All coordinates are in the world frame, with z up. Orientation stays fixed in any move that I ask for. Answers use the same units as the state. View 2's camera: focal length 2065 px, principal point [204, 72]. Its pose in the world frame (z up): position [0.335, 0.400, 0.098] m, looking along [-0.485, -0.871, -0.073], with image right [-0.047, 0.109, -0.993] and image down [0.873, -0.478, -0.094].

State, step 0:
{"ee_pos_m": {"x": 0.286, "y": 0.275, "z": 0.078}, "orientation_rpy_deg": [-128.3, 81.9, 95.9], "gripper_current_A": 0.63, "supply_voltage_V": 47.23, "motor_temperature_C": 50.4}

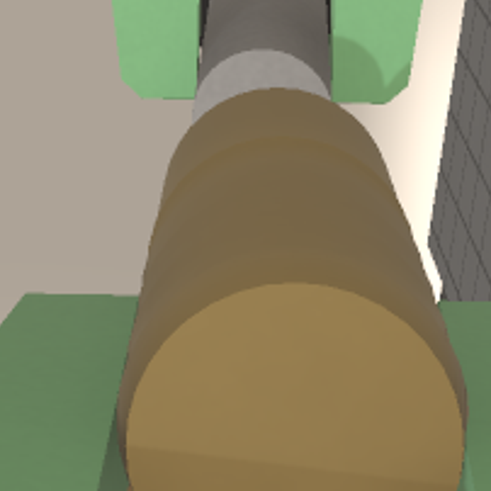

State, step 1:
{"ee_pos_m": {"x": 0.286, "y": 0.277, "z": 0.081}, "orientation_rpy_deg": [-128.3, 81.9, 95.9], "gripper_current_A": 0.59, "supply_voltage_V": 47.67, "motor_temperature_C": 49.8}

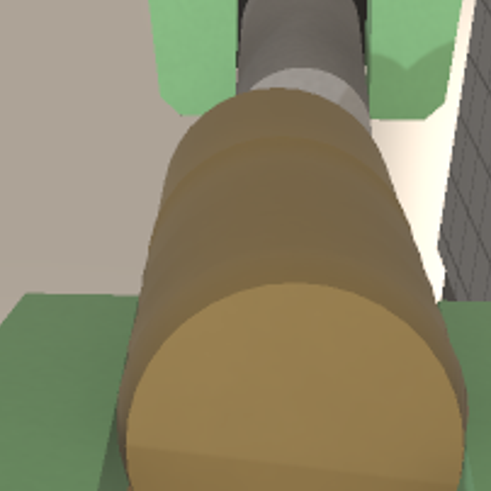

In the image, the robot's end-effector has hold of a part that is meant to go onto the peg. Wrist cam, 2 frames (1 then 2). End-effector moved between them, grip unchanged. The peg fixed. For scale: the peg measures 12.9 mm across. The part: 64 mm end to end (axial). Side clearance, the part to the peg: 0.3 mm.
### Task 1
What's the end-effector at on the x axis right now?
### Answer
0.286
